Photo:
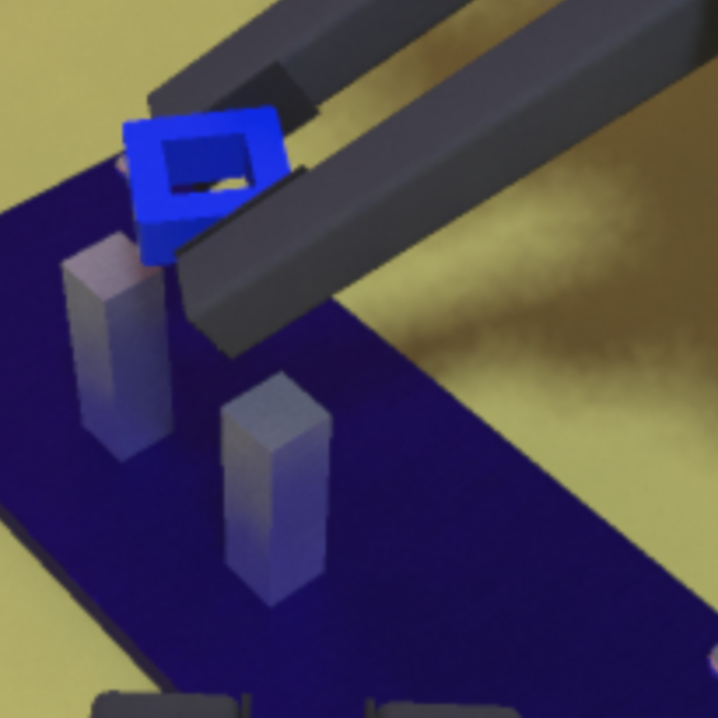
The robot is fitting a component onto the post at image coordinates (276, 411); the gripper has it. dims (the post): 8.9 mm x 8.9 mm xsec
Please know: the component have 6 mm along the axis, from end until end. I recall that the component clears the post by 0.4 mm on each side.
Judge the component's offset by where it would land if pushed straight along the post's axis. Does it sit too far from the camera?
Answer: Yes.
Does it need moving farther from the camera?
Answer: No.
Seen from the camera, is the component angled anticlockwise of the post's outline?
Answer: No
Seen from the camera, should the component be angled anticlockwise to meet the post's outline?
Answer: Yes
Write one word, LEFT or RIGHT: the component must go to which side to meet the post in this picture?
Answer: RIGHT
